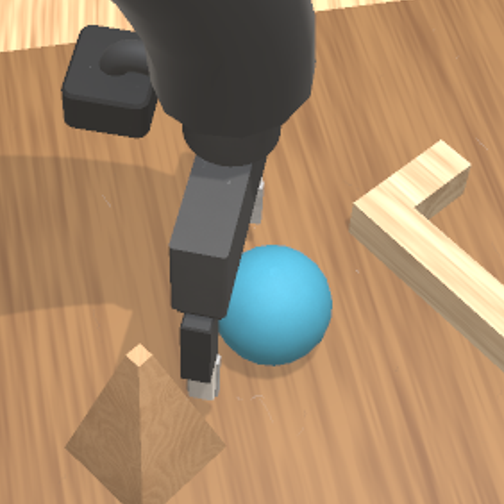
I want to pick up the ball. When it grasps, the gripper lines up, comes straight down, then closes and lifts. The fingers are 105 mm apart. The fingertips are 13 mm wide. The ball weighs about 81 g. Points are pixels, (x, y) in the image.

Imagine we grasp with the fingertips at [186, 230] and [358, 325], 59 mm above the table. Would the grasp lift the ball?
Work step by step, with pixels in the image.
Way in: clear.
The fingers overlap it by 5 mm from their tips.
They meet a corner or a slope.
That's too steep for friction to hold.
Answer: No
